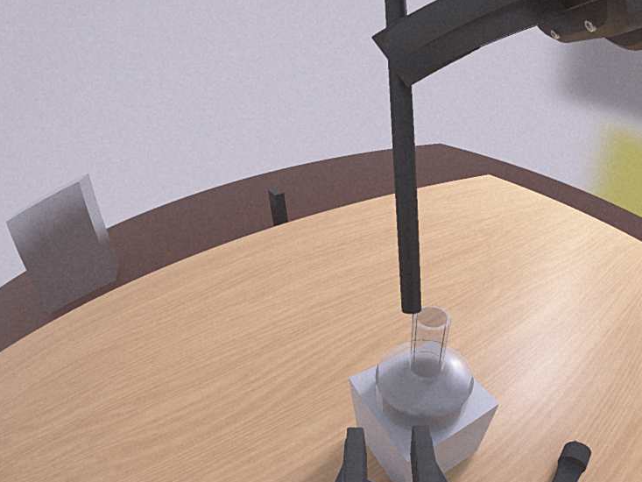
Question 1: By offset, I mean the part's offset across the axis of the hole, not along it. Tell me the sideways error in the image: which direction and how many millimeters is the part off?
Left, 8.9 mm

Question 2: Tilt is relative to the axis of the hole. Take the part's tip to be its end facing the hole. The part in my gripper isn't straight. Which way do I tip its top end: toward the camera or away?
Toward the camera.

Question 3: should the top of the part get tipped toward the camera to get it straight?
yes

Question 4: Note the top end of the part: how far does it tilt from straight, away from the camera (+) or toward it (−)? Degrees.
16°

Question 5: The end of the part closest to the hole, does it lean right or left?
It leans right.
